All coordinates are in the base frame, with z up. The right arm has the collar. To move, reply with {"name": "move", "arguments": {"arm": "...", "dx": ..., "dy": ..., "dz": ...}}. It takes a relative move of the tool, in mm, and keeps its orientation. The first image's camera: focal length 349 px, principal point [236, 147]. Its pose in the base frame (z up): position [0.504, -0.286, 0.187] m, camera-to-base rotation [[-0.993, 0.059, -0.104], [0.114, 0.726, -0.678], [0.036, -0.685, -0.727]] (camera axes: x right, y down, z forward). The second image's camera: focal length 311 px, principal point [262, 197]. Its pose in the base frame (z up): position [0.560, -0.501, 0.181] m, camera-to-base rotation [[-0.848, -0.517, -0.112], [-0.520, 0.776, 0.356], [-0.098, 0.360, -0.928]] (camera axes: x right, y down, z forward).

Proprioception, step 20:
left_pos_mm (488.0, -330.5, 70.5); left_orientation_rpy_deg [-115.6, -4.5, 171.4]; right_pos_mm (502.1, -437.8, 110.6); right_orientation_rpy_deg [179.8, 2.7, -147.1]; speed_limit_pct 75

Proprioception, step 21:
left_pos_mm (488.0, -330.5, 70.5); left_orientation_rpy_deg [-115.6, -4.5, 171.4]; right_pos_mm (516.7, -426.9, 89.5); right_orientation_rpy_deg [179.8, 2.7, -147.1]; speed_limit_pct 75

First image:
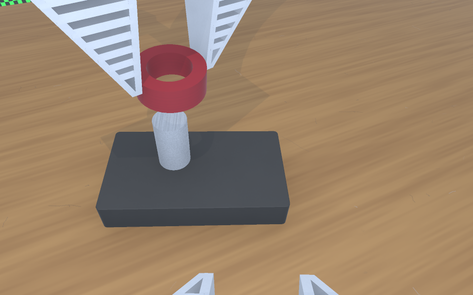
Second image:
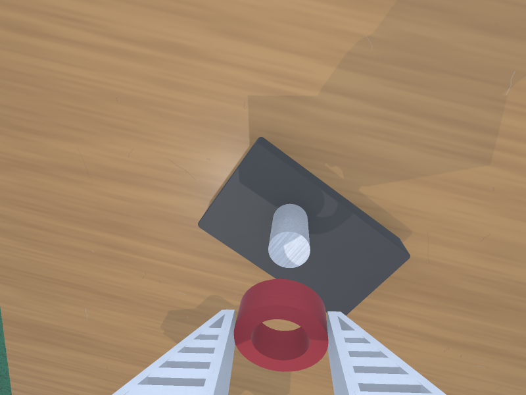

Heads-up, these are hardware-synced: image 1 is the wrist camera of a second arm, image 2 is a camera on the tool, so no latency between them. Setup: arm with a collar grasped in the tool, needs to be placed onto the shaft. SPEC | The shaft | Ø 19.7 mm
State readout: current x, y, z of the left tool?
(488.0, -330.5, 70.5)
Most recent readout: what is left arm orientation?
[-115.6, -4.5, 171.4]
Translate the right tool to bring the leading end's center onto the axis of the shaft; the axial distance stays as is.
{"name": "move", "arguments": {"arm": "right", "dx": 4.2, "dy": -10.3, "dz": 0.0}}
